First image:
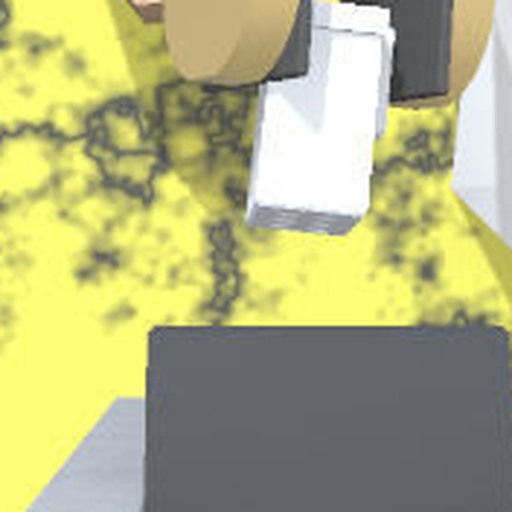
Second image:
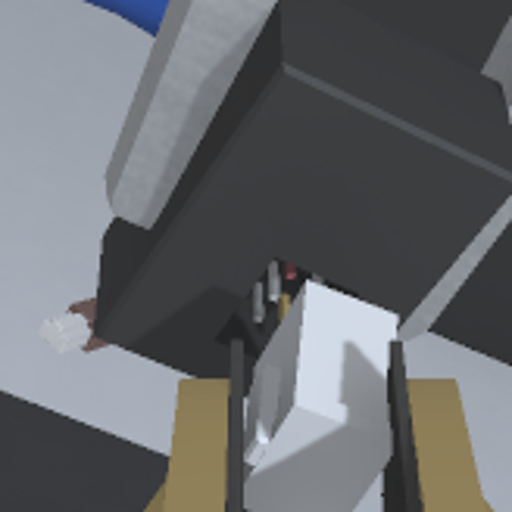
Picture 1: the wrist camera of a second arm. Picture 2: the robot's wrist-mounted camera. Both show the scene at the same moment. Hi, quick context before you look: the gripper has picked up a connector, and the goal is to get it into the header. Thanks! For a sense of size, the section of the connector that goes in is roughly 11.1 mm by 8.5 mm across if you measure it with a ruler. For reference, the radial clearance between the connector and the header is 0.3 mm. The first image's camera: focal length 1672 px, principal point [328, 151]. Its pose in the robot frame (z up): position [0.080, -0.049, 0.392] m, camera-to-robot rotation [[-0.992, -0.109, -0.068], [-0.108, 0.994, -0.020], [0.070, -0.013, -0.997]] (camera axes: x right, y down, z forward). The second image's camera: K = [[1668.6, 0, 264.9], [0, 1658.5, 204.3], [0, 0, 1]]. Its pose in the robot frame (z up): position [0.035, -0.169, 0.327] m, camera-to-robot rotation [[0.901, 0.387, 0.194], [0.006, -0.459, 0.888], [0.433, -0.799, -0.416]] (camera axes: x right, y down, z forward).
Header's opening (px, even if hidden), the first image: [303, 340]
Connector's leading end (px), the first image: [303, 221]
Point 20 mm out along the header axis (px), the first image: [304, 100]
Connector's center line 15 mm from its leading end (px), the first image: [320, 39]
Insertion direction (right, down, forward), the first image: [0.00, 0.99, -0.16]
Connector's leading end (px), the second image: [325, 338]
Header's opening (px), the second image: [286, 317]
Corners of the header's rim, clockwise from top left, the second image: [275, 257], [360, 294], [295, 374], [213, 340]
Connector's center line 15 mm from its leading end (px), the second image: [315, 462]
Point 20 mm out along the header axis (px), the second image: [292, 474]
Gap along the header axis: 9.1 mm
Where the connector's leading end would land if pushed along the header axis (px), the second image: [320, 272]
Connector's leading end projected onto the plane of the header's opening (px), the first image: [303, 337]

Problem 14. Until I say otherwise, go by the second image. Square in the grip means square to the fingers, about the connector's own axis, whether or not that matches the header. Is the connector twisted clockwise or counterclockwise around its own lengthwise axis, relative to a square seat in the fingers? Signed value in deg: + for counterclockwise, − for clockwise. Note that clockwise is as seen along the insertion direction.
-23

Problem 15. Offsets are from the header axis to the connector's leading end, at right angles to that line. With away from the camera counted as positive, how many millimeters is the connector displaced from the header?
-5.3 mm

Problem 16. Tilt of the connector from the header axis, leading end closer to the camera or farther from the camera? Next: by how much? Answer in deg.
Farther, 1°

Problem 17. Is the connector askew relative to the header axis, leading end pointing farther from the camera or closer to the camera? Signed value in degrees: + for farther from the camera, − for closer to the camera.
1

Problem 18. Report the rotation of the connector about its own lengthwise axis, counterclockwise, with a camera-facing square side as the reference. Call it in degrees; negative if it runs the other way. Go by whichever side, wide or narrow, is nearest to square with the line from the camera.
-21

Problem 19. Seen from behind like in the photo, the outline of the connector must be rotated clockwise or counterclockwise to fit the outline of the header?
clockwise

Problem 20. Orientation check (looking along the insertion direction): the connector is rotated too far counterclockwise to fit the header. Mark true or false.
True

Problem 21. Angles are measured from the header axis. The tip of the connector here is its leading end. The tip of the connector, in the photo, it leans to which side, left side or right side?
right

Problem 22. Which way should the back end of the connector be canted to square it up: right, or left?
It should be canted right.
